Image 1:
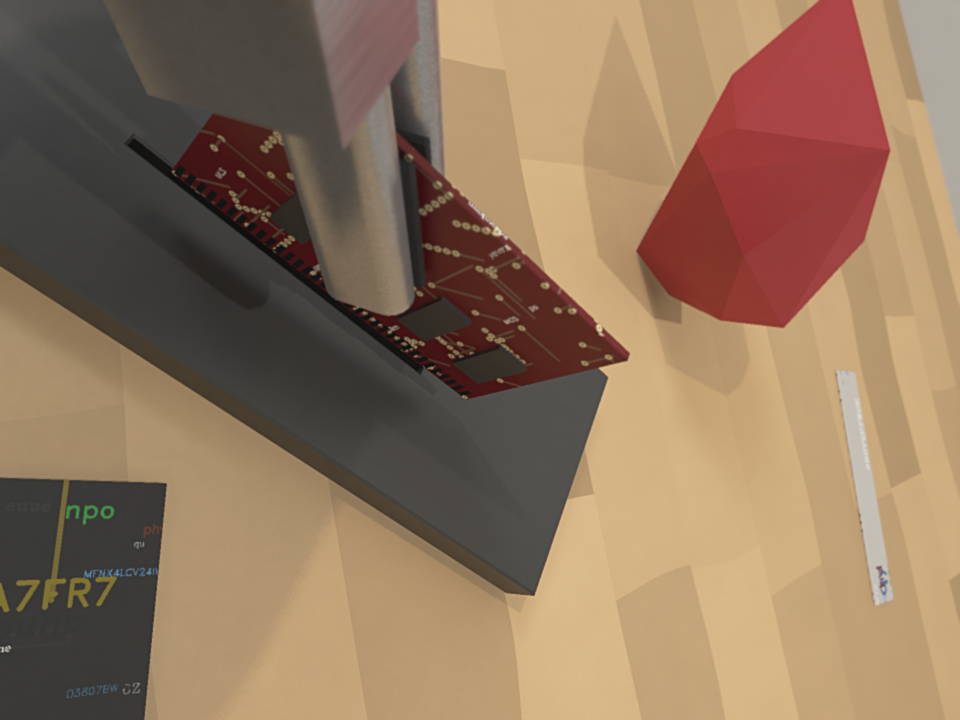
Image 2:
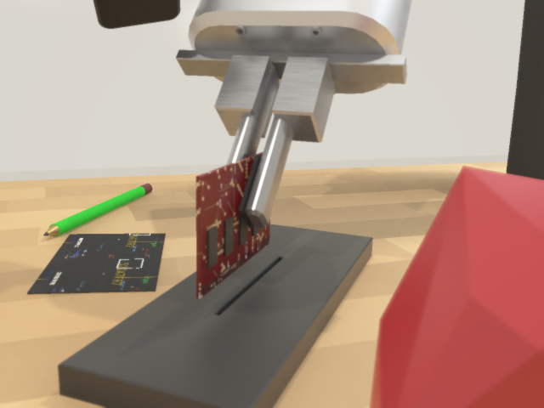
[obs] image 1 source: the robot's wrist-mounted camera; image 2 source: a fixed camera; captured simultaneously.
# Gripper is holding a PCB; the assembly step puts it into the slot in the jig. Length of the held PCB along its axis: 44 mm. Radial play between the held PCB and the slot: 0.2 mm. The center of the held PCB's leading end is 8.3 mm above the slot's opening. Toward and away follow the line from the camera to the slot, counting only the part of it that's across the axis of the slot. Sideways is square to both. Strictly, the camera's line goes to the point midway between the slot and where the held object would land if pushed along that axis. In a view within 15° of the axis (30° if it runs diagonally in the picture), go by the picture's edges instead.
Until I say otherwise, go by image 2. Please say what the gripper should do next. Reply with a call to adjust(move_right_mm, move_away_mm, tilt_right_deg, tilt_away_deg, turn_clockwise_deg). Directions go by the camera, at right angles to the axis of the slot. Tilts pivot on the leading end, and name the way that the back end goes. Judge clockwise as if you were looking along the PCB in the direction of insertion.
adjust(6.4, 5.9, 0, 0, 1)
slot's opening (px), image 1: (293, 267)
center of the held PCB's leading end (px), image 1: (336, 295)
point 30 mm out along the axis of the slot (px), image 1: (370, 214)
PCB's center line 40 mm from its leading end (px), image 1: (465, 224)
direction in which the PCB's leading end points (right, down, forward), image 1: [-0.62, 0.19, 0.76]
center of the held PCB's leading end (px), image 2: (237, 267)
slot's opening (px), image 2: (253, 281)
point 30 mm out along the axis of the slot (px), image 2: (254, 212)
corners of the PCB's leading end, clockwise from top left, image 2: (198, 297), (265, 244), (268, 244), (202, 298)
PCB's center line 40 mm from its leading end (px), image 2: (239, 169)
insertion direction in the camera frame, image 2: [-0.03, 0.97, 0.24]
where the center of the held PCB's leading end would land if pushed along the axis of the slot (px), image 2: (237, 286)
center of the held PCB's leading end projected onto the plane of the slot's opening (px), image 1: (316, 306)
